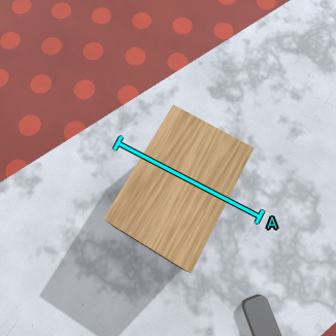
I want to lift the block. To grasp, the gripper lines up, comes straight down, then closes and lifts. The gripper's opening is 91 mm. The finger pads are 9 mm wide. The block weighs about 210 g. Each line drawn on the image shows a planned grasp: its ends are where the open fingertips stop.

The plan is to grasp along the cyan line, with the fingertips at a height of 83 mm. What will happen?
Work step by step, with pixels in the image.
Open fingertips: (117, 143) and (259, 216)
Way in: clear.
Between the pads: nothing. They close 9 mm short of it.
Answer: The fingers miss it, and close on air.
